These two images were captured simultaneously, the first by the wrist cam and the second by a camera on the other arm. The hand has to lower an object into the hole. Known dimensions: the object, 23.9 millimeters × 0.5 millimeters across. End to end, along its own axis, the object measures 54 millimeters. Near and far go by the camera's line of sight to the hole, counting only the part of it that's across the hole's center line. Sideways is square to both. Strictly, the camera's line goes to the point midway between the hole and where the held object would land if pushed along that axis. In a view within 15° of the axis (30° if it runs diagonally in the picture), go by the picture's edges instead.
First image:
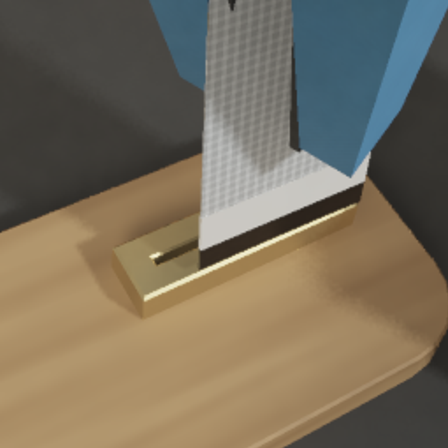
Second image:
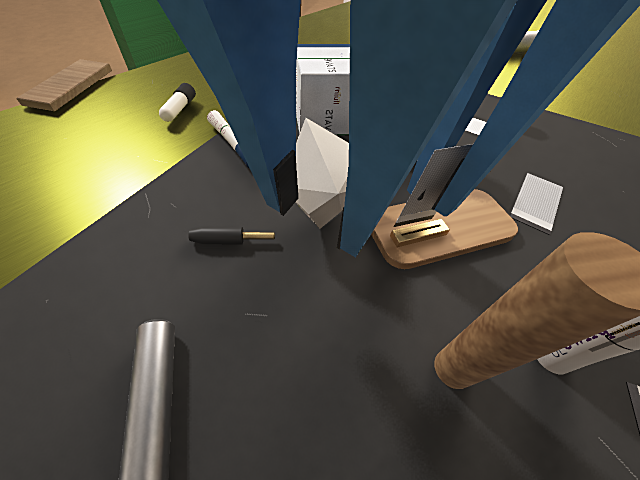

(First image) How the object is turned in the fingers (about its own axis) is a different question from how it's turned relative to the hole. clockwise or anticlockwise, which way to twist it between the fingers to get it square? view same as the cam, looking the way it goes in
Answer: anticlockwise
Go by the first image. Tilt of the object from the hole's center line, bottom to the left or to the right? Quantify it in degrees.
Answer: 3° right
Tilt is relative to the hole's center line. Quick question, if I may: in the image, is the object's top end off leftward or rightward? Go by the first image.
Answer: It is off 3° leftward.
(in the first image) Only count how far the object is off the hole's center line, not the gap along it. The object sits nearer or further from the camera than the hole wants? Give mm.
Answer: Nearer, 1.4 mm.
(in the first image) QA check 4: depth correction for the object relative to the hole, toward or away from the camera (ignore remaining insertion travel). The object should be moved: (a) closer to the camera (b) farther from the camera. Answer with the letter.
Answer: b
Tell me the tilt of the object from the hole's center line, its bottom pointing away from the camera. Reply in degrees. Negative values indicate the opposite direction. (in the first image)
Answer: -4
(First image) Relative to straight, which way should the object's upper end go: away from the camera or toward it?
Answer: Its upper end should go toward the camera.
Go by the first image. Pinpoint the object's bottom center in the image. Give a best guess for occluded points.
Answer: [281, 233]
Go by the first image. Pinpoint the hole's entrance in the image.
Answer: [239, 223]
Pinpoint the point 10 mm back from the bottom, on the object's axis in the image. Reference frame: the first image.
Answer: [288, 181]
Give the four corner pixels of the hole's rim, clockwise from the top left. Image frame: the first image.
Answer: [152, 257], [316, 186], [320, 192], [156, 264]
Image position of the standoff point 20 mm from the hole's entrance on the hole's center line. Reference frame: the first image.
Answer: [257, 124]
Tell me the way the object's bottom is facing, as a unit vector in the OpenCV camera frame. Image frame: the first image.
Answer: [-0.07, 0.68, 0.73]
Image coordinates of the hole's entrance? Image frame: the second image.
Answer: [421, 229]
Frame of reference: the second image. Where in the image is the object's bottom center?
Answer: [412, 222]
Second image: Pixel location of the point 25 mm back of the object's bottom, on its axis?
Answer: [431, 192]
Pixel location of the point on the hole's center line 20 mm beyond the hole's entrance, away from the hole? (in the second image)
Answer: [434, 204]
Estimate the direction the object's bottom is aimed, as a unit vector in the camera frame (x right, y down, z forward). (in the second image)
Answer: [-0.08, 0.54, 0.84]
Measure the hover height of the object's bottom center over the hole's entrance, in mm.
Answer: 1.8
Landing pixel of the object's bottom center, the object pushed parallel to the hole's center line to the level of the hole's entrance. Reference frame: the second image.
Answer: [411, 224]
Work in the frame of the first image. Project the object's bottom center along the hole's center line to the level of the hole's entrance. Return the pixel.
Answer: [280, 241]
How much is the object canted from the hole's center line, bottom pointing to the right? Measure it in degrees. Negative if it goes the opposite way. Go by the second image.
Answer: -4
